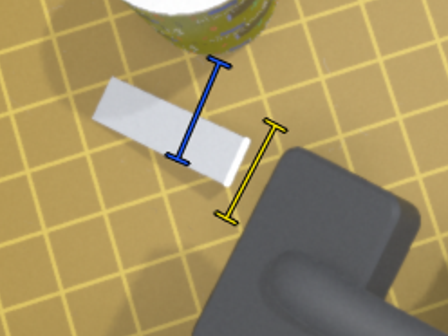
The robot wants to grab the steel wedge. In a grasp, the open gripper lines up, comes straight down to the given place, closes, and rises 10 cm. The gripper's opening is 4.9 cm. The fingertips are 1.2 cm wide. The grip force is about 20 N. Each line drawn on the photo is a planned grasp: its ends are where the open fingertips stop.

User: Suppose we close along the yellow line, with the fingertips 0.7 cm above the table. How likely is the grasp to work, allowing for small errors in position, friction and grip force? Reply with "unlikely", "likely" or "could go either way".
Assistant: likely
